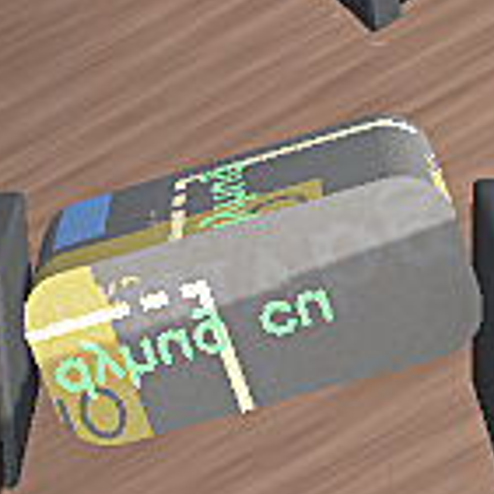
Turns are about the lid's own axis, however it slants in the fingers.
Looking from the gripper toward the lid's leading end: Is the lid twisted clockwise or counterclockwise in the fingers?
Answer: Counterclockwise
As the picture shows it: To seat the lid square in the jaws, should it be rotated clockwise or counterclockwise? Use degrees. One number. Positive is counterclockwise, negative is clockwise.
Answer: -16
